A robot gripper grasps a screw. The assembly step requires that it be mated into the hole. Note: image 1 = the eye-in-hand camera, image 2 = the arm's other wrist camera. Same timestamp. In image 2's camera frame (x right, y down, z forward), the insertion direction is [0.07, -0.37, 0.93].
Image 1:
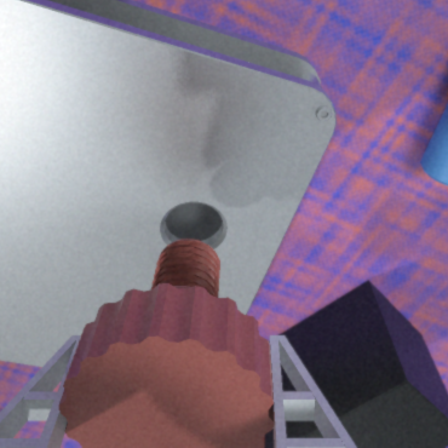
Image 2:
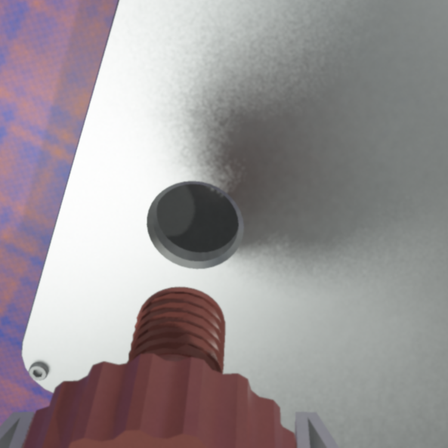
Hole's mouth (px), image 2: (194, 226)
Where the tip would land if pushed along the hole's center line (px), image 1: (189, 209)
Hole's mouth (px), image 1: (193, 229)
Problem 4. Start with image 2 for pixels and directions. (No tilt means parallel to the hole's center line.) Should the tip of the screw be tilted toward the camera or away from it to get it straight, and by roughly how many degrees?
Away from the camera, 3°
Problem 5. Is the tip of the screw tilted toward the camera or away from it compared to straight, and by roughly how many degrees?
Toward the camera, 3°
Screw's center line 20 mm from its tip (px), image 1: (181, 319)
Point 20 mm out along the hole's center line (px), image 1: (193, 276)
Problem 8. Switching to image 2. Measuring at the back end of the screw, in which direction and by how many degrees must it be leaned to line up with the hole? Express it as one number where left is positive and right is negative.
+5°
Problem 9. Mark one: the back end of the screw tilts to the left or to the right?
right
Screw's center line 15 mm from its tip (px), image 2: (173, 379)
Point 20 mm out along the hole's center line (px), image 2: (178, 276)
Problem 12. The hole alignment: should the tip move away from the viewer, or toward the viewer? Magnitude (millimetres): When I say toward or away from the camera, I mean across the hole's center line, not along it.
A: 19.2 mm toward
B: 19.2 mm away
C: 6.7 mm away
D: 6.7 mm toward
D
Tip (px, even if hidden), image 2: (181, 320)
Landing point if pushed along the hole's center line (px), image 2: (199, 257)
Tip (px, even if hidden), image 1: (189, 263)
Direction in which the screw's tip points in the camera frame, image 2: [0.00, -0.44, 0.90]
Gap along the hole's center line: 23.0 mm
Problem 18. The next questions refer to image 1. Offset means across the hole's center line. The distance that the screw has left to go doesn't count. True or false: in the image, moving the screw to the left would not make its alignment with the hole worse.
False
